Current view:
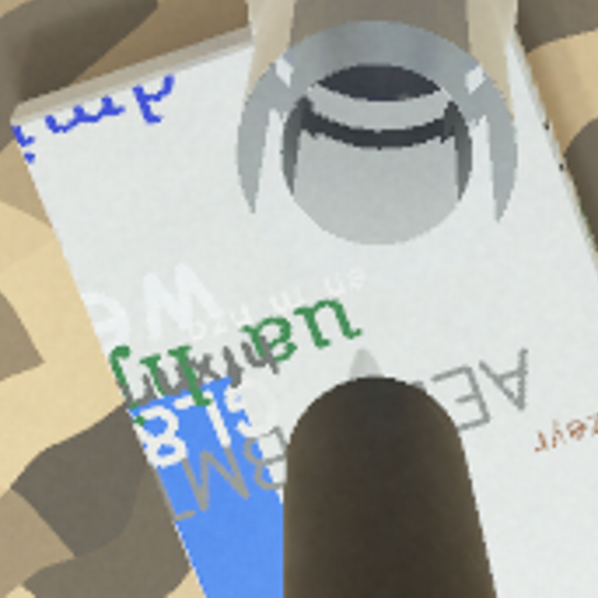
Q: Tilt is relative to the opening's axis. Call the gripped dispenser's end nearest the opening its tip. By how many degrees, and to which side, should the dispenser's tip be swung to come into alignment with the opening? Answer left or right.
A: 3 degrees, right
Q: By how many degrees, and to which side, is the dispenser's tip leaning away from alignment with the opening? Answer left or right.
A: 3 degrees, left
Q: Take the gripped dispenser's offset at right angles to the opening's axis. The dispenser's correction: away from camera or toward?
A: Toward the camera.
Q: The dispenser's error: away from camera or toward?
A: Away from the camera.
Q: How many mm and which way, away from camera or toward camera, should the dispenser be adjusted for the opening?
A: 11.5 mm toward the camera.
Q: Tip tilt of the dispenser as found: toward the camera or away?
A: As found, the tip is tilted 11° away from the camera.
